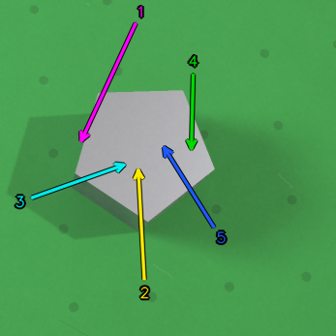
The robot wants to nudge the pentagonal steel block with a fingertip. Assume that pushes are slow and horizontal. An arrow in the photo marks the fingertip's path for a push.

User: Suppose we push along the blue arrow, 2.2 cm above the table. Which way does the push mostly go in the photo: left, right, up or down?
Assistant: up

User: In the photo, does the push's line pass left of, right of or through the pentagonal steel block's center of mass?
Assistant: Right of it

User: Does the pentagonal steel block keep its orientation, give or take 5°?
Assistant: No.
